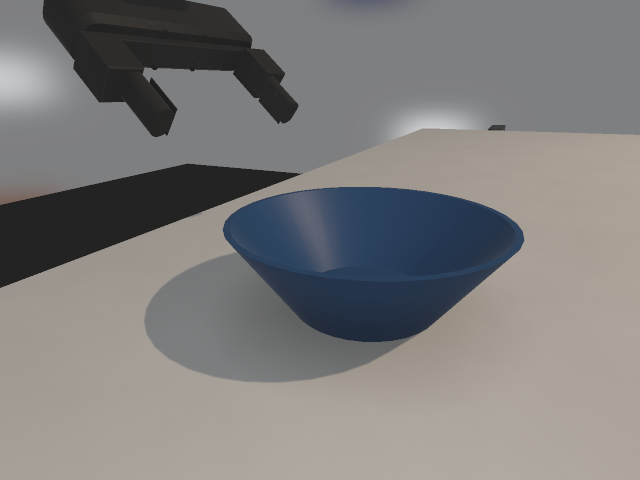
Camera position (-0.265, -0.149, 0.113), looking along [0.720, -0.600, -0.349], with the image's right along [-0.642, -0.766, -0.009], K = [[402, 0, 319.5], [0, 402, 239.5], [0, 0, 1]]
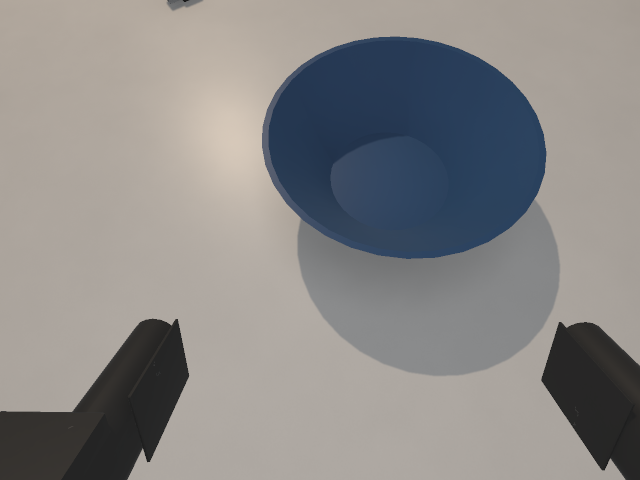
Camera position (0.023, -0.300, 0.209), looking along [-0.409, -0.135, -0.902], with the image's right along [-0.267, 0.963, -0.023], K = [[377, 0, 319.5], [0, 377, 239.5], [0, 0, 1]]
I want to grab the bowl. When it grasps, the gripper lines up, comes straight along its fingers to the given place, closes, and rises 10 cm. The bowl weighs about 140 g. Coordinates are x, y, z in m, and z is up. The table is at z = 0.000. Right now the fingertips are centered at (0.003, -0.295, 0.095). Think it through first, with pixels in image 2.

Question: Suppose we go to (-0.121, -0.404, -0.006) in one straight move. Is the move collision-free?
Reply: Path of the gripper's tip: (364, 350) to (240, 158)
Height above the table: 0.095 m to -0.006 m
After 0.074 m, a finger hits the bowl at (422, 255).
Answer: No
